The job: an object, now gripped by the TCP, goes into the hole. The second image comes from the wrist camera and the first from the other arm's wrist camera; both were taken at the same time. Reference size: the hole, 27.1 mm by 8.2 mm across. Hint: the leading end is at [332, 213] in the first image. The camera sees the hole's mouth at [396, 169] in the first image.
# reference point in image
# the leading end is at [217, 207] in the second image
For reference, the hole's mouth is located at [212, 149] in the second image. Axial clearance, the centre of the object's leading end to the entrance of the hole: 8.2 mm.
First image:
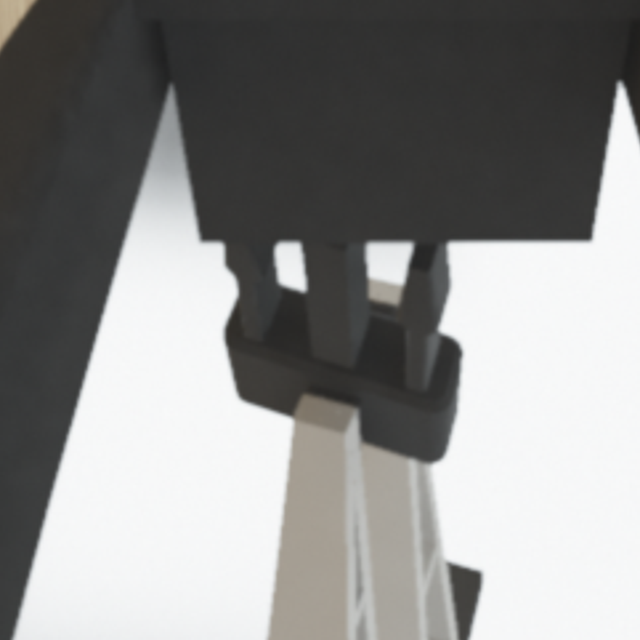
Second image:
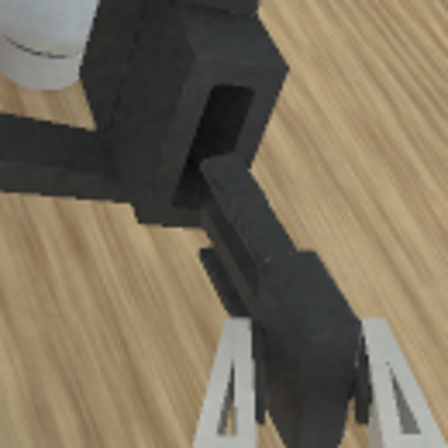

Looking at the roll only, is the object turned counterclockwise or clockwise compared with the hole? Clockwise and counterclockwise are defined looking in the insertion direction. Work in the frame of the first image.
Counterclockwise
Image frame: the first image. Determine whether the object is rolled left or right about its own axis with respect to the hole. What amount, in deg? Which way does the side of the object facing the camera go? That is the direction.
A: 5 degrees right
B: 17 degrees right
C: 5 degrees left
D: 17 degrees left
D
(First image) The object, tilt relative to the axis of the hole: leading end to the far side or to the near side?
Near side
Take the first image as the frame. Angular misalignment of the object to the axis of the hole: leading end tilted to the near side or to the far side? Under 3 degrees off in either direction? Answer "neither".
Near side
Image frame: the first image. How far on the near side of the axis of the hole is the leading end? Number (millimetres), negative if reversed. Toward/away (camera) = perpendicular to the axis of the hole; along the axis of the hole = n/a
-1.2
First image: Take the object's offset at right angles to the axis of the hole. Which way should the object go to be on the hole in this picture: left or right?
right
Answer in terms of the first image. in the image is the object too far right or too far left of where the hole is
too far left
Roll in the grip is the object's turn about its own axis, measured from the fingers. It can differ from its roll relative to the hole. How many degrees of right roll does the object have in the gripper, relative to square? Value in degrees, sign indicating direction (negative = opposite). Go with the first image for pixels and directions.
1
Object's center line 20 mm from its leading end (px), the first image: [339, 304]
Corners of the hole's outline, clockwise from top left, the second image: [213, 82], [257, 88], [210, 211], [169, 207]
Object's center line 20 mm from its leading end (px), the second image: [260, 282]
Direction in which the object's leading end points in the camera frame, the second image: [-0.34, -0.68, 0.65]
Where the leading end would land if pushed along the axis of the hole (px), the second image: [205, 179]
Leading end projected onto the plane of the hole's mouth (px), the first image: [330, 162]
